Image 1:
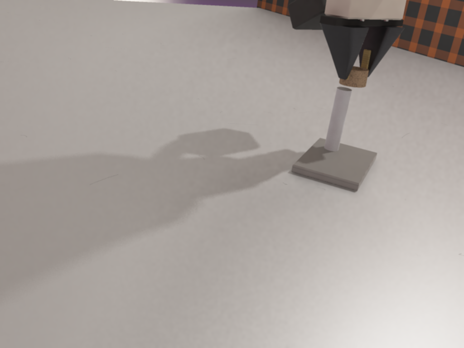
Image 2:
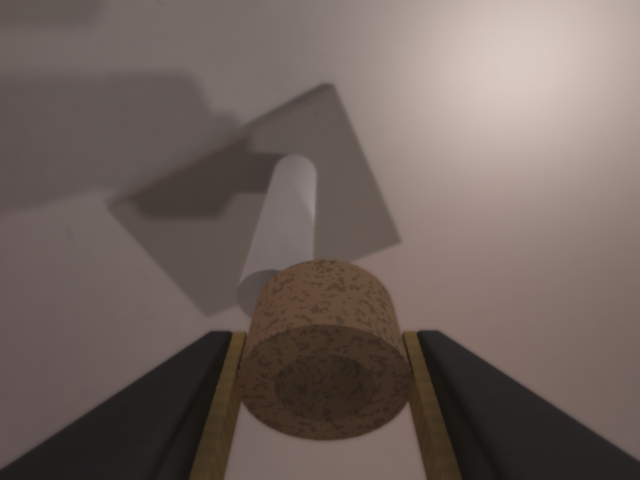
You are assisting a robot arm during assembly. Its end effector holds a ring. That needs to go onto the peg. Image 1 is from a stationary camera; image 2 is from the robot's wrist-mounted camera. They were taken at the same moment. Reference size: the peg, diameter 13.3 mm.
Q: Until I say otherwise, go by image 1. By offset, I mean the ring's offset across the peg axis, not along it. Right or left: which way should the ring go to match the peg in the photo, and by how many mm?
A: Left, 5.9 mm

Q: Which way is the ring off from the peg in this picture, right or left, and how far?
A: Right, 5.9 mm

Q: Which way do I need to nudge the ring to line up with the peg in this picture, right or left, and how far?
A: Left, 5.9 mm

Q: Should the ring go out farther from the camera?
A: No

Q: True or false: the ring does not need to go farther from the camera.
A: True

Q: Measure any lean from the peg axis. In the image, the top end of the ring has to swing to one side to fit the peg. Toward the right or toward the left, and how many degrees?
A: Toward the right, 3°

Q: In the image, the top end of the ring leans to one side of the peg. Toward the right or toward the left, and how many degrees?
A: Toward the left, 3°

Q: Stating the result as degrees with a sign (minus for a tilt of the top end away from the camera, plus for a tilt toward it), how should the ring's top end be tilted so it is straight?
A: +2°

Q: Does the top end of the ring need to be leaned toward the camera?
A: Yes

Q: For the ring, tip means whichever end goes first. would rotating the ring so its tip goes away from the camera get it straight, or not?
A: yes
